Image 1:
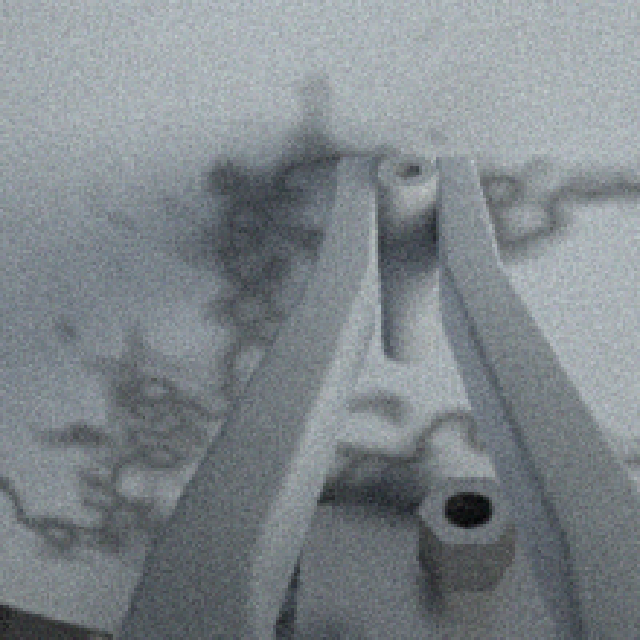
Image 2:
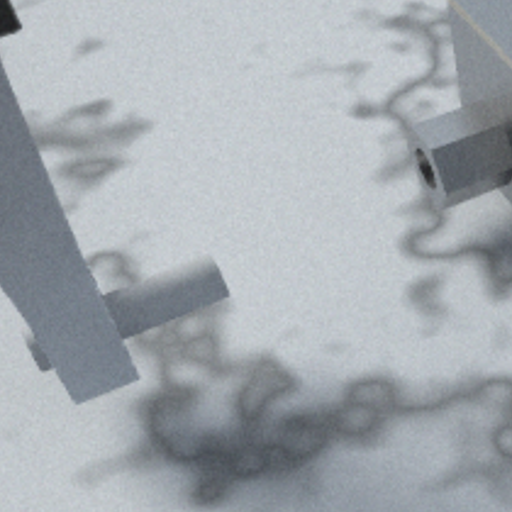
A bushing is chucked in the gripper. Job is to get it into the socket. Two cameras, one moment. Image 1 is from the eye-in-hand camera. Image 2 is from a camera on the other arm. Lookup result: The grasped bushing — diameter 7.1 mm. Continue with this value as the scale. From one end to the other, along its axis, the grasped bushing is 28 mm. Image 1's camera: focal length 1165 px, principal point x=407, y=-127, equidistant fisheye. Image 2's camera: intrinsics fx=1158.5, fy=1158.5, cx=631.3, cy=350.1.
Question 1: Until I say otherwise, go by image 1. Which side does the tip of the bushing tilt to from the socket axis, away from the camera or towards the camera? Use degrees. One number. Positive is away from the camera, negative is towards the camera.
-1

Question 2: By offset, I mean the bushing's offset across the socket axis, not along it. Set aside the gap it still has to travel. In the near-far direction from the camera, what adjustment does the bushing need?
Move it farther from the camera.

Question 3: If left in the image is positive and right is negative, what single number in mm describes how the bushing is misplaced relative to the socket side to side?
+8 mm

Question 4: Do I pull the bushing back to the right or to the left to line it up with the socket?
right
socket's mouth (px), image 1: x=468, y=509
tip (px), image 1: x=410, y=345
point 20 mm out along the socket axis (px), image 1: x=471, y=423
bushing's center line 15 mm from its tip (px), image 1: x=408, y=256
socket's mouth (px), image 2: x=426, y=169
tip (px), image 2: x=219, y=274
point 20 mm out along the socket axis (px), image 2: x=313, y=212
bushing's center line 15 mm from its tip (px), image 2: x=120, y=314
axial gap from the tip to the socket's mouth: 38 mm
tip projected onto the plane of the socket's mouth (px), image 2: x=446, y=186
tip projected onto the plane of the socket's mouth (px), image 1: x=412, y=522

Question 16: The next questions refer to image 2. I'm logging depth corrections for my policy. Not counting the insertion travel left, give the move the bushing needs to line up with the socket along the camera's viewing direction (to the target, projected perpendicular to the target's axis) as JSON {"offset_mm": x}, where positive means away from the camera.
{"offset_mm": 8}

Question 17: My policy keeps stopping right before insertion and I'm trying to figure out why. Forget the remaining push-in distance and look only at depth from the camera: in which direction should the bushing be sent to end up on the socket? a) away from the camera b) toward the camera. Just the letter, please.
a

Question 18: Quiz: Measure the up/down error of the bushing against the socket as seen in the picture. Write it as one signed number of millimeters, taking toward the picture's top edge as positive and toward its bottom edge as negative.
-4 mm

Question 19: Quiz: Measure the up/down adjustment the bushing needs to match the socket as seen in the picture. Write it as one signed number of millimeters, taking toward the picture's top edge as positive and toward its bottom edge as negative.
+4 mm
